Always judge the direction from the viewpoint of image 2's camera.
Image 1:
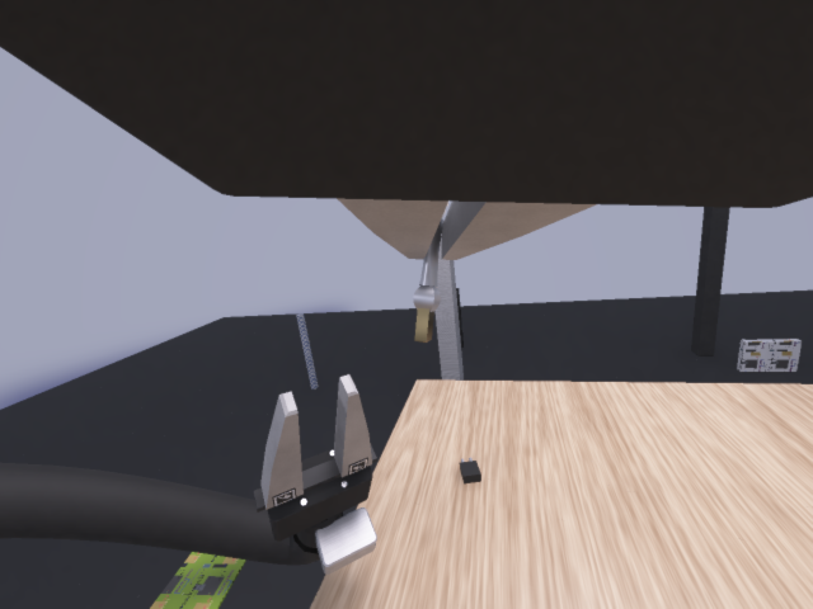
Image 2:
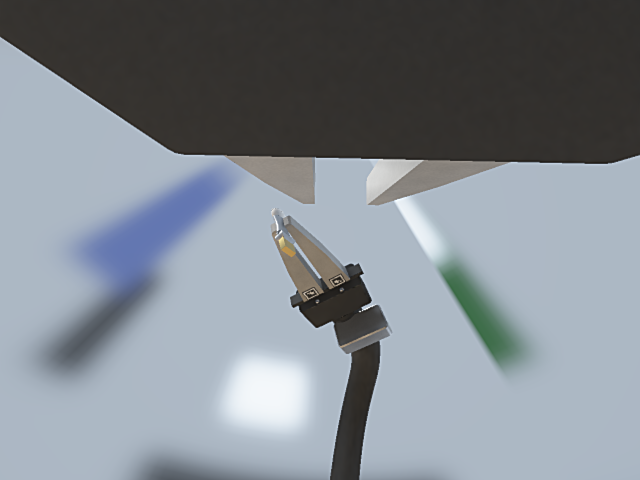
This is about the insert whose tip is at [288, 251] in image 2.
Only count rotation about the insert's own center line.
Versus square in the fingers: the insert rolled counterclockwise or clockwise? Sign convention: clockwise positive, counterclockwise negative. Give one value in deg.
-16
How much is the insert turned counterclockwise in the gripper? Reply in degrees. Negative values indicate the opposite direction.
16
